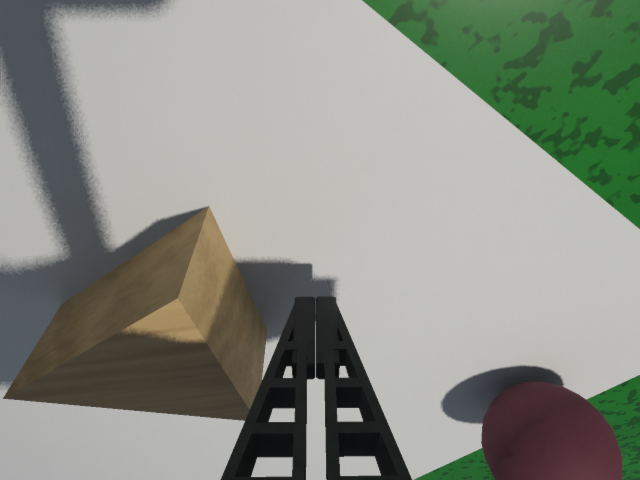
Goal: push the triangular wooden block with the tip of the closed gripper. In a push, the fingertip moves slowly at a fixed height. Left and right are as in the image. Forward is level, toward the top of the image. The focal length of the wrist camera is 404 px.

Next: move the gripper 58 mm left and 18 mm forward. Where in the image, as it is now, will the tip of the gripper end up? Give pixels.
[131, 268]

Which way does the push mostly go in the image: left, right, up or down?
left

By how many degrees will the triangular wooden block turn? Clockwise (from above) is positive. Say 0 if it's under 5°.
-44

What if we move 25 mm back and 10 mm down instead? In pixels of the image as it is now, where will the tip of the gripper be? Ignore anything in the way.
[316, 325]

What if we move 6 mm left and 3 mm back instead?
[297, 309]
